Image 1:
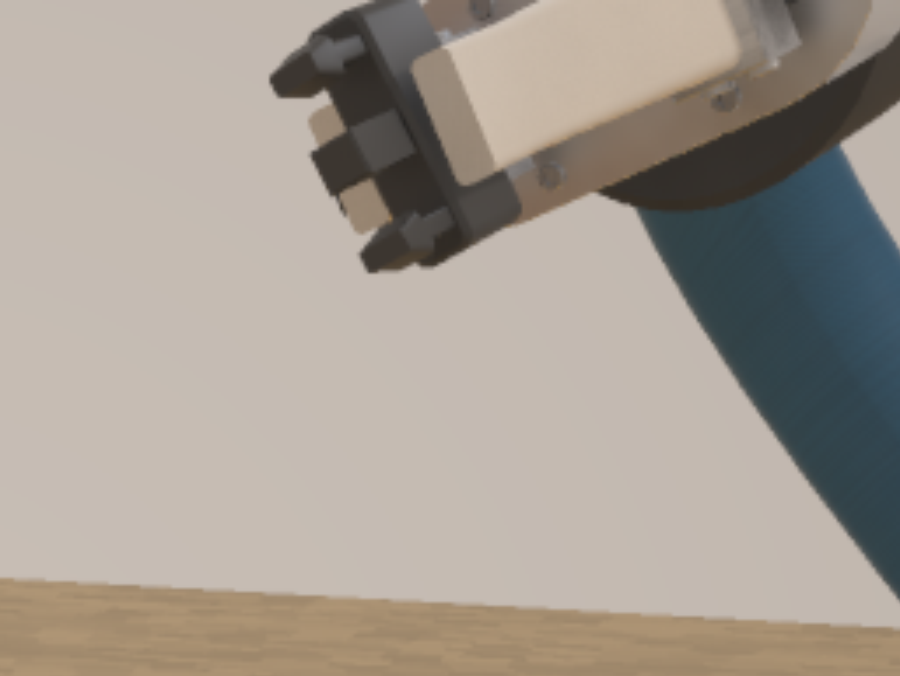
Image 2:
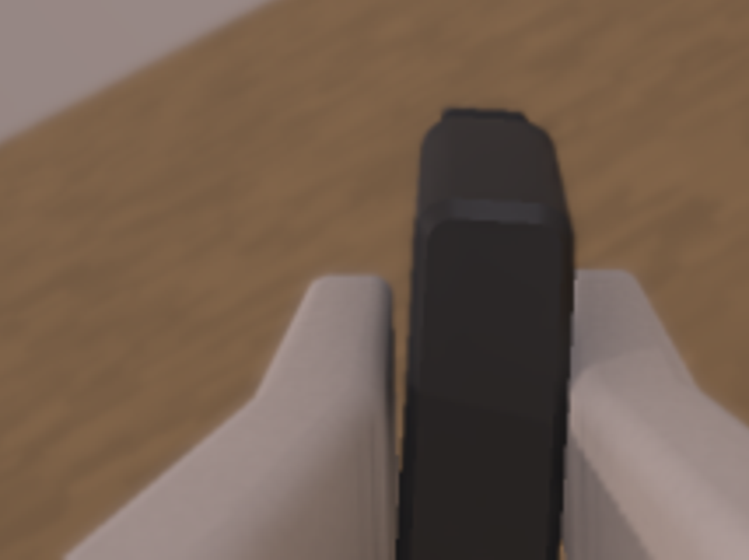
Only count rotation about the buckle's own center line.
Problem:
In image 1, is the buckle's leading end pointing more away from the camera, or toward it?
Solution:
toward
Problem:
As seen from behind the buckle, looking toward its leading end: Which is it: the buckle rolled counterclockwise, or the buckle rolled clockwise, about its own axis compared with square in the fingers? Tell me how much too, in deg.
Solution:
clockwise, 5°
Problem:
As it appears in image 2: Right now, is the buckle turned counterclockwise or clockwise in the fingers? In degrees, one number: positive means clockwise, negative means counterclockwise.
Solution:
5
